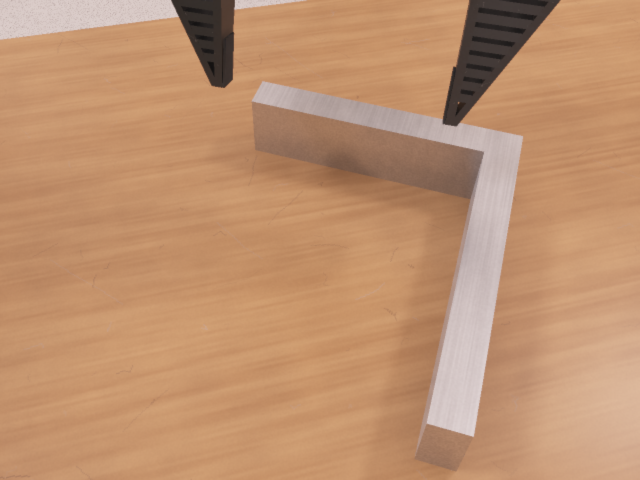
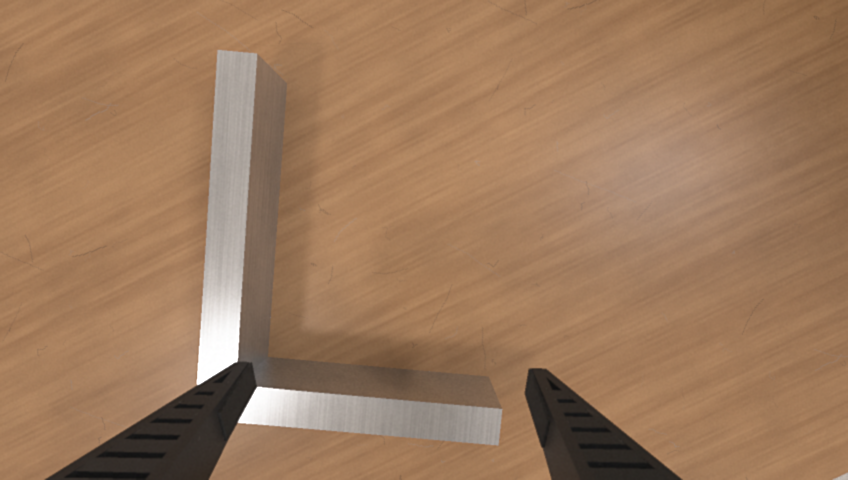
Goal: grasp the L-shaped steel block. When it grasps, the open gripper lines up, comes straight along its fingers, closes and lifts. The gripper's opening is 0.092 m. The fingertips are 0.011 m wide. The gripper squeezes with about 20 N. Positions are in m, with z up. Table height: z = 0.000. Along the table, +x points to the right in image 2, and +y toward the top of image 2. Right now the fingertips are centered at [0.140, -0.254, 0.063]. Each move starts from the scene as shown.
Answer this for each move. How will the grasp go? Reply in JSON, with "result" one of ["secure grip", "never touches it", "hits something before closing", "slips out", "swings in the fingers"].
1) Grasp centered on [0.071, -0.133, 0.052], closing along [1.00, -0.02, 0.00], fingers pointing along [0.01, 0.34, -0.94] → {"result": "never touches it"}
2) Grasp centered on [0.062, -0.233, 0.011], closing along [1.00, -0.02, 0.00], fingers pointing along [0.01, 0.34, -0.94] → {"result": "secure grip"}
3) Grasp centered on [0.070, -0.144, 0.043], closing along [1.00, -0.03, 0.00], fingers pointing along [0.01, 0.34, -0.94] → {"result": "never touches it"}
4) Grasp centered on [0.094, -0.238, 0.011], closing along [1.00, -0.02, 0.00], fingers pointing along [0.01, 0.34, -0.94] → {"result": "secure grip"}
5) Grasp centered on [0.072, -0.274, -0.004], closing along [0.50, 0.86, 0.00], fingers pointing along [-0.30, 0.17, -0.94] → {"result": "hits something before closing"}
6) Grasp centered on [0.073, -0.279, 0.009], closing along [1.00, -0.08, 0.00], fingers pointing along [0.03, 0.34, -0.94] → {"result": "hits something before closing"}
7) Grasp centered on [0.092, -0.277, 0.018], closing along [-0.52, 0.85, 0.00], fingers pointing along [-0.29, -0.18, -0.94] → {"result": "hits something before closing"}
